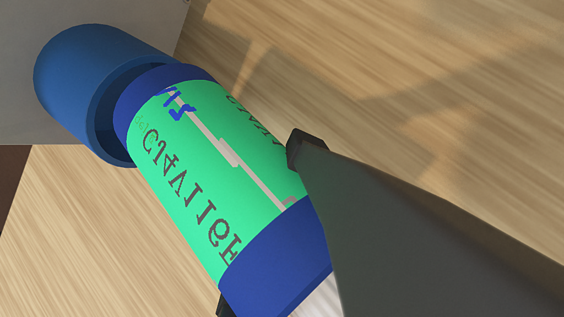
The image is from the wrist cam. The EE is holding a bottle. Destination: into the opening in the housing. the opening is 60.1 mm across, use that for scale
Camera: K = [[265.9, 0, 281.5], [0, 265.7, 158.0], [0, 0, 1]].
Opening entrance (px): [152, 116]
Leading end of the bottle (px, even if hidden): [170, 110]
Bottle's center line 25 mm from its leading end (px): [195, 139]
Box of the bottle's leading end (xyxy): [116, 64, 213, 148]
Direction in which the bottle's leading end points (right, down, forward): [-0.65, -0.65, 0.39]
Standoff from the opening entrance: 11.1 mm
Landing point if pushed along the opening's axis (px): [157, 102]
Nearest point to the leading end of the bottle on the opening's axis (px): [165, 124]
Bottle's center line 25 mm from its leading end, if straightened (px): [203, 131]
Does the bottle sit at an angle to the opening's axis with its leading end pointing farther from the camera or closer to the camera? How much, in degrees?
2° farther
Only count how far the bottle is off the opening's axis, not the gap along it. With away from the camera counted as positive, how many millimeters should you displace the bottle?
3.2 mm
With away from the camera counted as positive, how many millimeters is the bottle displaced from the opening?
-3.2 mm
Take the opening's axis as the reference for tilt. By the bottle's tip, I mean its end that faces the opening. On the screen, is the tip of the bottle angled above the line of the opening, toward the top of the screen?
Yes
